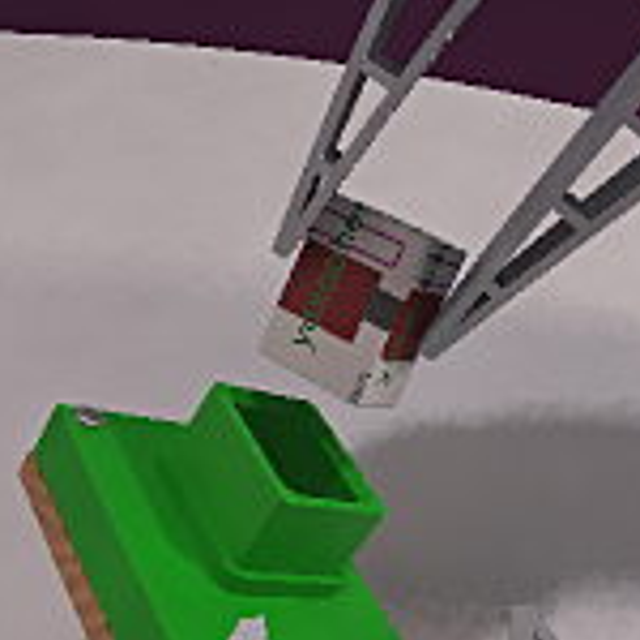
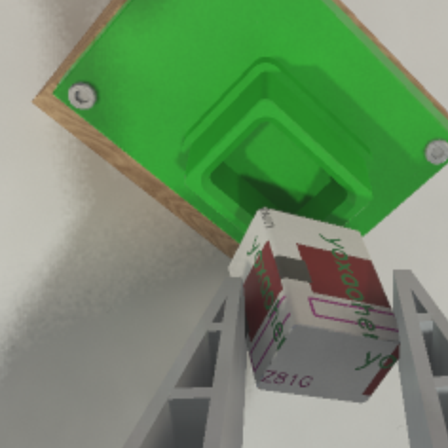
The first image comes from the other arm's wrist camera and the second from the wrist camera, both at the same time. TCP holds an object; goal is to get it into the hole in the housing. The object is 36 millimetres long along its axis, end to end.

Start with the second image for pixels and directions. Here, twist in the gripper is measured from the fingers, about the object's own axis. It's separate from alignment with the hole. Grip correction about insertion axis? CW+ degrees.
-29°
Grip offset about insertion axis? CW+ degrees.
+29°
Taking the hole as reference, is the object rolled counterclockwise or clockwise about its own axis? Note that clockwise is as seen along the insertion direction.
counterclockwise
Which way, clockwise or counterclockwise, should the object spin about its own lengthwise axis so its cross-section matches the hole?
clockwise
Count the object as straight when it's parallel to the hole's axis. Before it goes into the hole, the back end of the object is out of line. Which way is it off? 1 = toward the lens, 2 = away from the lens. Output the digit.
2
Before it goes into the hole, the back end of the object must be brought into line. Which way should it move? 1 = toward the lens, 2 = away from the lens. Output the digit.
1
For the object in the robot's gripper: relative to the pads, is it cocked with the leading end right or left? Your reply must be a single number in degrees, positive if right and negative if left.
-11
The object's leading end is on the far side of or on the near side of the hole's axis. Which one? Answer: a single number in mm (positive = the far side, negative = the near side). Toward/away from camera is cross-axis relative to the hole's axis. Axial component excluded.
9.8
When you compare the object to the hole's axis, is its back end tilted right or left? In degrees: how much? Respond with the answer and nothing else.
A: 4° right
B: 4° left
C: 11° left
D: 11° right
D
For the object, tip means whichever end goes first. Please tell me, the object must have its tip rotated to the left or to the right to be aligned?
To the right.
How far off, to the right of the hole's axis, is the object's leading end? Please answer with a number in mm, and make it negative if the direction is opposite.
3.2
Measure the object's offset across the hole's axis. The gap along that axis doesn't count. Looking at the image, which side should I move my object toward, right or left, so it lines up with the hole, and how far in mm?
Left, 3.2 mm
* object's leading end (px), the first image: (327, 379)
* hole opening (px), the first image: (300, 446)
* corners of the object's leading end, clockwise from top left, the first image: (254, 350), (301, 353), (398, 407), (356, 407)
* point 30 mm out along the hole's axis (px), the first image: (381, 332)
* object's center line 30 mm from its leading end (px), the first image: (386, 247)
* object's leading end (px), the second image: (294, 250)
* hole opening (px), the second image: (279, 190)
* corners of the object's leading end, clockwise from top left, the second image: (259, 205), (362, 231), (326, 290), (226, 270)
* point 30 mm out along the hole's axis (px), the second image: (280, 255)
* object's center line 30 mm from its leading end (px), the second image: (325, 345)
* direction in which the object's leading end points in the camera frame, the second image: [-0.23, -0.69, 0.69]
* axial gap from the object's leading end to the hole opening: 11.6 mm
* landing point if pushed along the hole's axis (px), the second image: (293, 226)
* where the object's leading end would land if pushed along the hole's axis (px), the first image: (297, 420)
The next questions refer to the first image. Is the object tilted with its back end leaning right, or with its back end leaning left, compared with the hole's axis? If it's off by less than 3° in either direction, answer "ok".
left
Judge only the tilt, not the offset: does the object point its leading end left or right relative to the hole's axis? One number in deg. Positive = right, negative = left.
11
